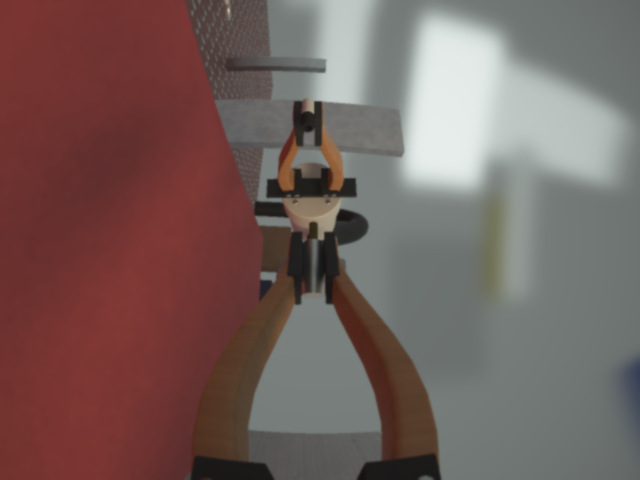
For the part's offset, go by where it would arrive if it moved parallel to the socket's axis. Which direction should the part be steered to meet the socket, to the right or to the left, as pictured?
It should be steered to the left.
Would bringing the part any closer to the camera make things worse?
No
